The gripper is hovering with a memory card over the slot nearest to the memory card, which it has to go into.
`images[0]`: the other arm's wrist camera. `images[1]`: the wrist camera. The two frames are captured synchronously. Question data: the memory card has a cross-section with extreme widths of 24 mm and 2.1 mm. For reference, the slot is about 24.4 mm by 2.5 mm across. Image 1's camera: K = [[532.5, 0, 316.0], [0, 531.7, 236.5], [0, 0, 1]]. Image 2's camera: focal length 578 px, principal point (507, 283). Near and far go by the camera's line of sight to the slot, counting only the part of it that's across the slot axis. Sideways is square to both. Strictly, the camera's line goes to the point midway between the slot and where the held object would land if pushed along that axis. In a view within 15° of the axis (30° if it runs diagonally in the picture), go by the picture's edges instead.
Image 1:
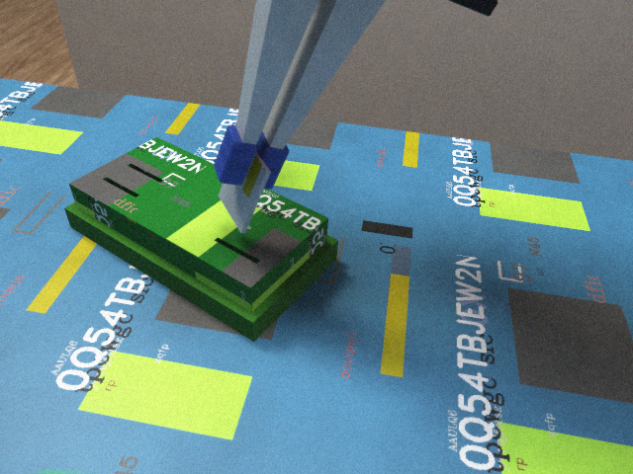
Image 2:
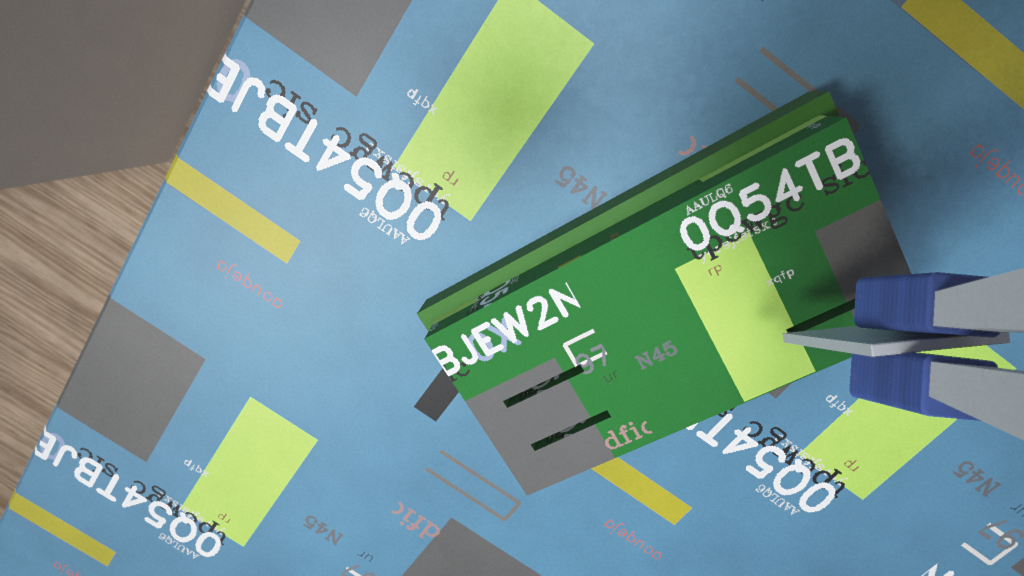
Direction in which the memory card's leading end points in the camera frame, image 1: [-0.38, 0.73, 0.57]
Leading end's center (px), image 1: (231, 214)
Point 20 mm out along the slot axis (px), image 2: (875, 344)
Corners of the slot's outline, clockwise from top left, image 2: (785, 329), (882, 286), (886, 294), (789, 337)
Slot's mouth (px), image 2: (835, 312)

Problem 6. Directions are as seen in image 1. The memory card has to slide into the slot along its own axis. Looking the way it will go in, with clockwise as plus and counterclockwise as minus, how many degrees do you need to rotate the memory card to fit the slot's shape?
-23.9°

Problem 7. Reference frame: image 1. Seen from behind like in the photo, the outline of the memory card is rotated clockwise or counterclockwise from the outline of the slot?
clockwise
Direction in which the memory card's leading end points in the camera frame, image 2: [0.00, 0.03, 1.00]

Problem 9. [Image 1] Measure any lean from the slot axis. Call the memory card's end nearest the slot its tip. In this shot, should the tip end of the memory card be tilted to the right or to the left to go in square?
It should be tilted to the right.

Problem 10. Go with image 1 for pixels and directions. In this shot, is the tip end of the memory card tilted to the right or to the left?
It's tilted to the left.
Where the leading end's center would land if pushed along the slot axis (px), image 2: (808, 309)

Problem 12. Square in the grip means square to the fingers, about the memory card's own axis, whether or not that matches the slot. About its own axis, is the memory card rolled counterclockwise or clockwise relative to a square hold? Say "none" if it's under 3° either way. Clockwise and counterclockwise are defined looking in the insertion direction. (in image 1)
Counterclockwise
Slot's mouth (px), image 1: (236, 250)
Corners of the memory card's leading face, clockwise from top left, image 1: (218, 196), (222, 196), (245, 233), (240, 233)
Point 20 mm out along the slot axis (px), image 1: (234, 214)
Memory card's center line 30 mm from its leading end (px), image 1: (253, 156)
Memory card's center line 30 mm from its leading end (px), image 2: (932, 342)
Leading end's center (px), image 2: (835, 332)
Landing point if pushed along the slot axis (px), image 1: (233, 240)

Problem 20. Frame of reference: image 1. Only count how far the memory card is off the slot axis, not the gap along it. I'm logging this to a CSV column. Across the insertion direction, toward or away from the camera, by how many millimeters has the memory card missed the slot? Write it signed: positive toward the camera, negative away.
-6.4

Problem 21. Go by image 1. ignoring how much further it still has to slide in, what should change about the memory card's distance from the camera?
make it closer
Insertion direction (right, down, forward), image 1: [-0.05, 0.75, 0.66]
